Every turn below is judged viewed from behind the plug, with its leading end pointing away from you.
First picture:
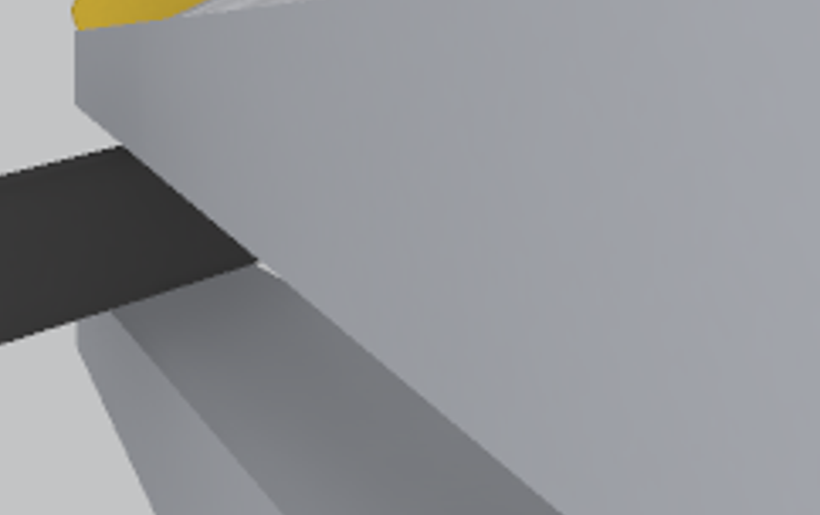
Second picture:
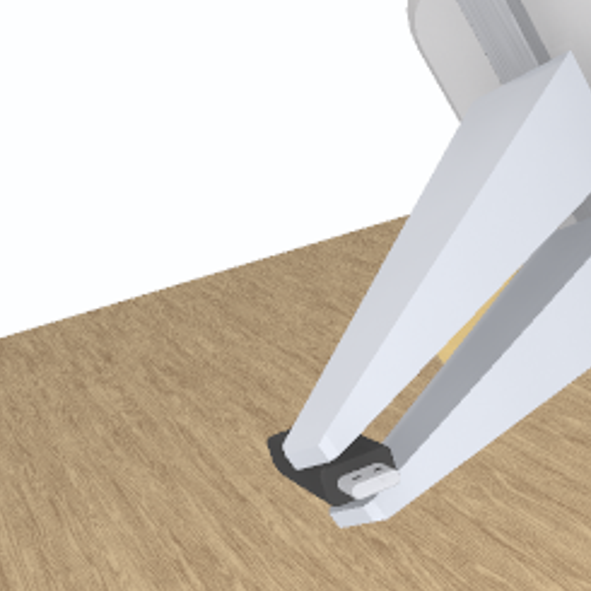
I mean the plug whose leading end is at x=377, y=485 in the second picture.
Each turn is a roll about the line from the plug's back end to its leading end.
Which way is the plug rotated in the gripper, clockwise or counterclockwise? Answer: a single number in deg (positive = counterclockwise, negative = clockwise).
18
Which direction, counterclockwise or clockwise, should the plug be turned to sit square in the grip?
Clockwise
